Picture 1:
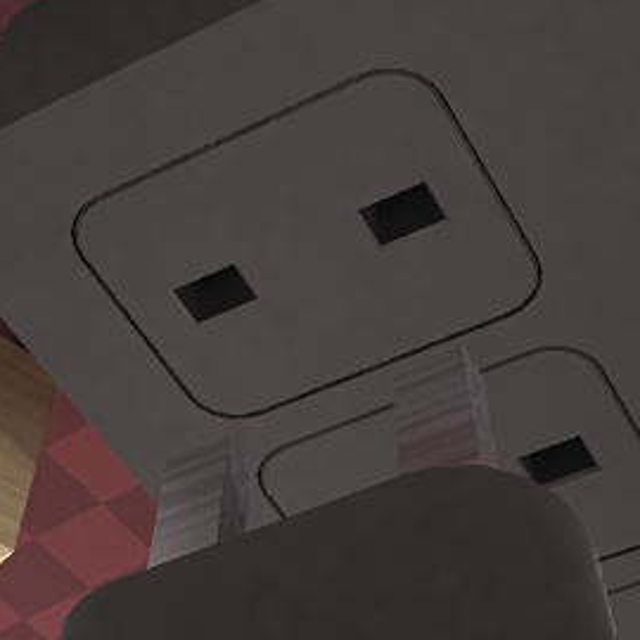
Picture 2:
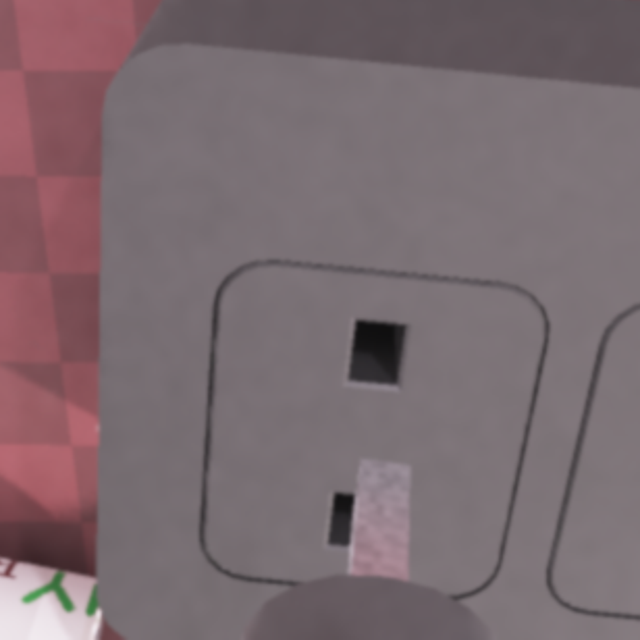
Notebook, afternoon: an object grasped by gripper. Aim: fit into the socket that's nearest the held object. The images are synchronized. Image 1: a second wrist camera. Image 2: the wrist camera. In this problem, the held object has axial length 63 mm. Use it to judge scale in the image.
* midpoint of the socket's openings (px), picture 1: (306, 257)
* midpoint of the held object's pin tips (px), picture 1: (320, 416)
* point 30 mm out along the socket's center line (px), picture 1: (306, 516)
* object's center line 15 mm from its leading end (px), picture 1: (317, 574)
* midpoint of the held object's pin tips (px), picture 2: (366, 588)
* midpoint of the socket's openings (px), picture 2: (364, 442)
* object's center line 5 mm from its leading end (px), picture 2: (363, 635)
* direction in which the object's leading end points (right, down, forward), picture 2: [0.09, -0.39, 0.92]
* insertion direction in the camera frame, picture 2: [0.04, -0.40, 0.92]
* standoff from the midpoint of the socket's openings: 20.9 mm
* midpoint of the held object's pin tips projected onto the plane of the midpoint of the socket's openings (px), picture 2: (365, 431)
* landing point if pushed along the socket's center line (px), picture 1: (318, 252)
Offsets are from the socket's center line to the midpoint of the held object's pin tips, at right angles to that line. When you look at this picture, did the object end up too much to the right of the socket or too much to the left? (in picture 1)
right
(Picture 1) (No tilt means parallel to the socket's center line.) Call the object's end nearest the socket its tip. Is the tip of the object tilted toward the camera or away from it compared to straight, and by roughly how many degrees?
Away from the camera, 3°
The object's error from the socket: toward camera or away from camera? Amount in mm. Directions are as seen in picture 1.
Toward camera, 0.7 mm.
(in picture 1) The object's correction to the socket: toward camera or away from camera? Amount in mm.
Away from camera, 0.7 mm.
